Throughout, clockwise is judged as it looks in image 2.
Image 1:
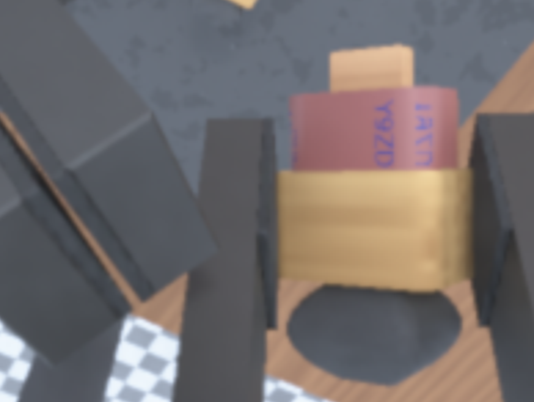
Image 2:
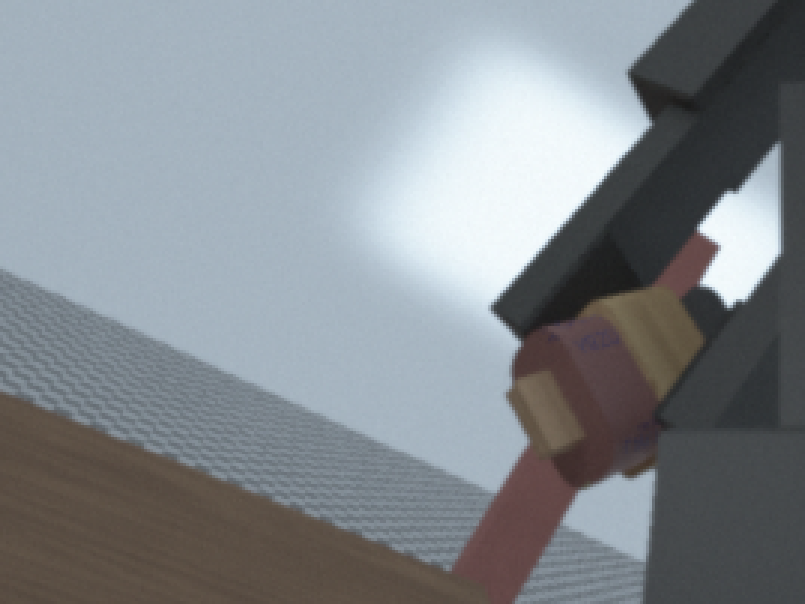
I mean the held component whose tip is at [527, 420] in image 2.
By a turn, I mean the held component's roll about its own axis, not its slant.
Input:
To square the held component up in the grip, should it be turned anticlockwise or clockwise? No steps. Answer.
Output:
anticlockwise
